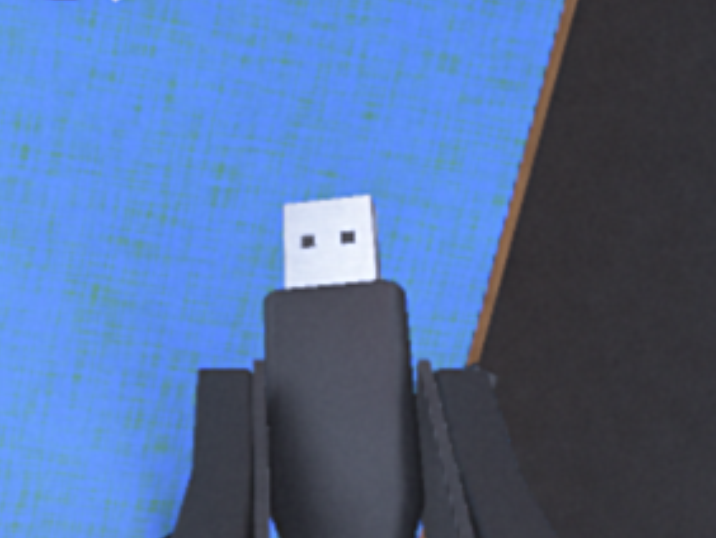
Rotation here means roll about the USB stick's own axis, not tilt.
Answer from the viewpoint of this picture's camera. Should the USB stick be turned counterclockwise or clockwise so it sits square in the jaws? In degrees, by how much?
clockwise, 15°
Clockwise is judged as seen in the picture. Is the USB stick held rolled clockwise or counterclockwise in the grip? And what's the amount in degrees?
counterclockwise, 15°
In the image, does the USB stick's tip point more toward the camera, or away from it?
away
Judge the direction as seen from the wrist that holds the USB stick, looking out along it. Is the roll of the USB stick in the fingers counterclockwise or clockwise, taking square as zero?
counterclockwise
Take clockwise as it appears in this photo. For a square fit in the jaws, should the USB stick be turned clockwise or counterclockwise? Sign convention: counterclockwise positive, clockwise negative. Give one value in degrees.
-15
